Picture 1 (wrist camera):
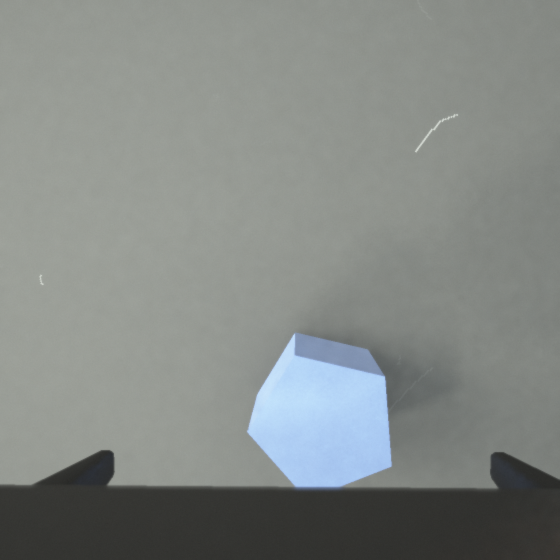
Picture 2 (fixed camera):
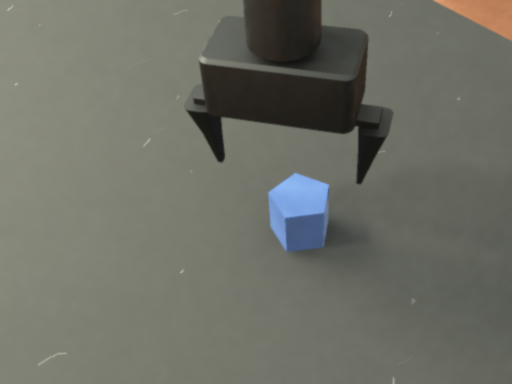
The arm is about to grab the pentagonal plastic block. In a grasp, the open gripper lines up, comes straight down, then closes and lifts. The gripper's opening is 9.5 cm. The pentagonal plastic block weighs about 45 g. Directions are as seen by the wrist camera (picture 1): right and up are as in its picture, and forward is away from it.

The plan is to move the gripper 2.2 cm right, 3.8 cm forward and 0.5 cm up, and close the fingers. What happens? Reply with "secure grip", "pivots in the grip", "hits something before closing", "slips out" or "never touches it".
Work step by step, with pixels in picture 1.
Open fingertips: [218, 407] and [510, 407]
Their height above the table: 2.4 cm
Way in: clear.
The fingers overlap it by 1.4 cm from their tips.
Width at the pads: 4.2 cm
Once gripped, the pads press on it about 10° from head-on.
Weight: about 45 g
Center of mass: [322, 406], 0.3 cm horizontally from the middle of where it's gripped
The pads can hold that.
Answer: secure grip

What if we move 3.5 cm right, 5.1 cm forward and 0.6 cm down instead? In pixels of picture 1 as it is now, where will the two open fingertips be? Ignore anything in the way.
[258, 429] and [530, 430]
